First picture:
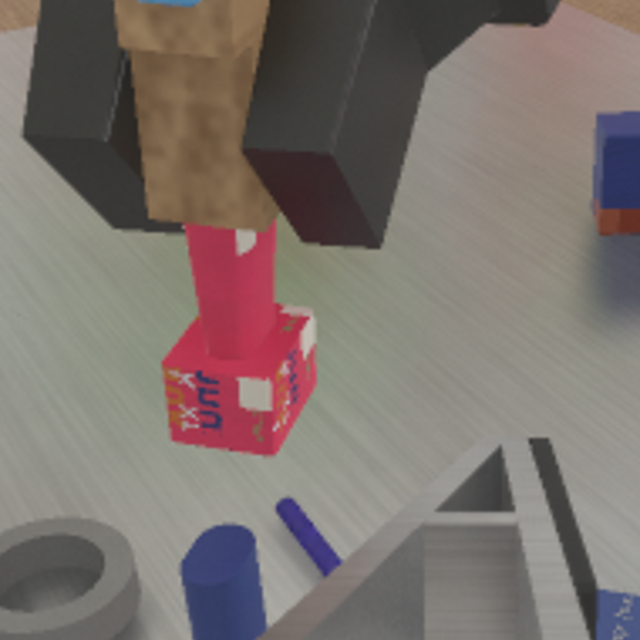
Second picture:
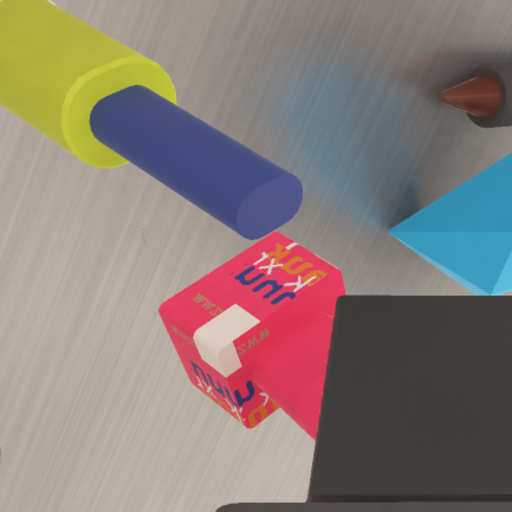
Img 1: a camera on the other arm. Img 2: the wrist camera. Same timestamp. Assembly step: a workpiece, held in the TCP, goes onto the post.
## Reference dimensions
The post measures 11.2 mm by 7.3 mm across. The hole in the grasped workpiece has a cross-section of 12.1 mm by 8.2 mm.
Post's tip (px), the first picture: [218, 553]
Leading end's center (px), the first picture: [246, 411]
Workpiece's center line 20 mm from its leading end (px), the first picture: [235, 264]
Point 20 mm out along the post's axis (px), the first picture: [195, 411]
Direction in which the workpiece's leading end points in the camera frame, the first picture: [-0.02, 0.82, 0.58]
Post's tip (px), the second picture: [270, 207]
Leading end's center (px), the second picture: [234, 307]
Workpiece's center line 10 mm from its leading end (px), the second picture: [289, 347]
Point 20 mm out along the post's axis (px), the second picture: [380, 276]
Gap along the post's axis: 1.0 cm
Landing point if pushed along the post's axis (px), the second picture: [180, 269]
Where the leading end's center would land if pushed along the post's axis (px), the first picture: [254, 479]

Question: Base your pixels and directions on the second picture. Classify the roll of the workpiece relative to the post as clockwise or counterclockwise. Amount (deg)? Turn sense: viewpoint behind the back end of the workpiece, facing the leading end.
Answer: 3 deg counterclockwise

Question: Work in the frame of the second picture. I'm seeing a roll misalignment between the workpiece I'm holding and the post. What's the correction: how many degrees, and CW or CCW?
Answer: 3° CW

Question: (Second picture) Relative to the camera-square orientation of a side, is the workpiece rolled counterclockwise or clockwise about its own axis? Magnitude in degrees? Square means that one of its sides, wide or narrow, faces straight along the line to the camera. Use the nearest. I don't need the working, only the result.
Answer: 26 deg clockwise

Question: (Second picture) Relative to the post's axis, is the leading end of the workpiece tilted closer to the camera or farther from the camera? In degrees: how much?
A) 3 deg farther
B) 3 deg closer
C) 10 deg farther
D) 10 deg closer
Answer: A

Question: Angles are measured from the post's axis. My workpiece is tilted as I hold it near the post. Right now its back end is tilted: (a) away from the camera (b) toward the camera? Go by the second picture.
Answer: b

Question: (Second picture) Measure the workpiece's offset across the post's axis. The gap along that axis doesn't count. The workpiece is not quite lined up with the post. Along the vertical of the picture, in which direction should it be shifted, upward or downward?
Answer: Upward

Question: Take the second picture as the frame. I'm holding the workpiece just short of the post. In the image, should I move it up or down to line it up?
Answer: up

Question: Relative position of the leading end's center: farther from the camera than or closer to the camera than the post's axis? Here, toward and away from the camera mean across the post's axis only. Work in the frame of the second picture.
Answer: Closer

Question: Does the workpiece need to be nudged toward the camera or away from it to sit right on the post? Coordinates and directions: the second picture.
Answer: Away from it

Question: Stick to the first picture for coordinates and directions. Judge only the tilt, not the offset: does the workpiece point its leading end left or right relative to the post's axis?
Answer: Left

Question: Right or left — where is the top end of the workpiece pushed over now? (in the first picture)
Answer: It is pushed over to the right.
